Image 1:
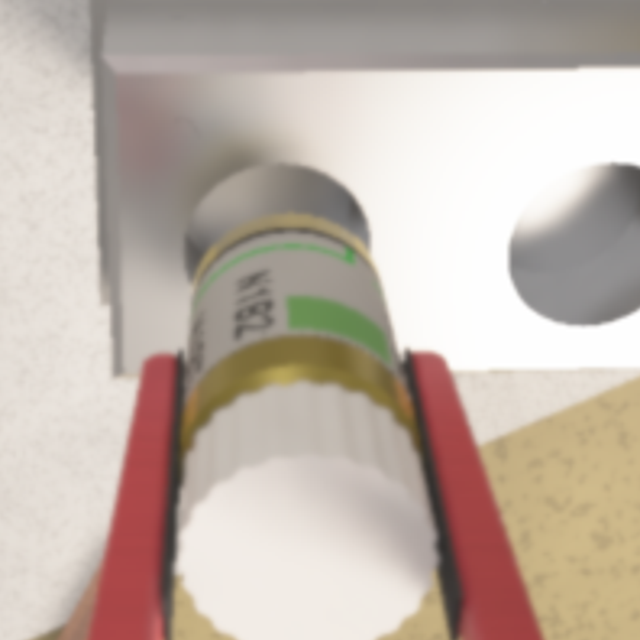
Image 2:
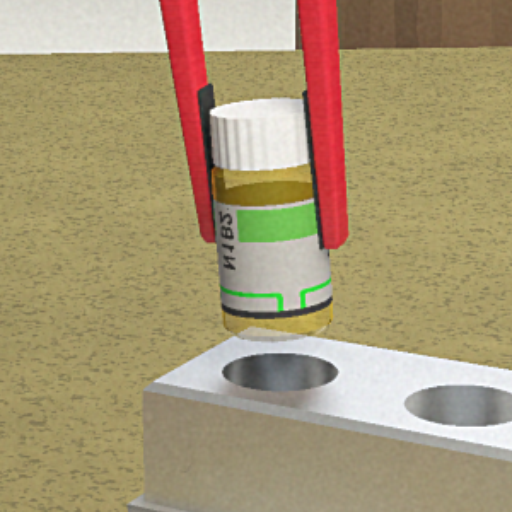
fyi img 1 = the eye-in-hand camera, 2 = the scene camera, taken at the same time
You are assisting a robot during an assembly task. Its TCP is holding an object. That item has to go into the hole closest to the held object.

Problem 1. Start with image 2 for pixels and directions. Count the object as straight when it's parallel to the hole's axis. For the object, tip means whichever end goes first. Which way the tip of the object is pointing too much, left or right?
It points too much to the right.

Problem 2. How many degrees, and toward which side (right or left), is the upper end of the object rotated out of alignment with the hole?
4° to the left

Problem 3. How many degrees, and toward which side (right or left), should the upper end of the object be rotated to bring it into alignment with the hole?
4° to the right

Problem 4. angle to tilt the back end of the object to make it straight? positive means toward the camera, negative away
+2°

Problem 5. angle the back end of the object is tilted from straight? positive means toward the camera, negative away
-2°

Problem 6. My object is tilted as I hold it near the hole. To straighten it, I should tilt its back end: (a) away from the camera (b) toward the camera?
b

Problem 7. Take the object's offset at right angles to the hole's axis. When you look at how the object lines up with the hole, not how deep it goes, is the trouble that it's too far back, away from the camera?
No

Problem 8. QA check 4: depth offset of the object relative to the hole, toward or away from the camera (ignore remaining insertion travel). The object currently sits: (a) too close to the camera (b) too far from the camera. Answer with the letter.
a

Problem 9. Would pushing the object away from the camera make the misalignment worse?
No
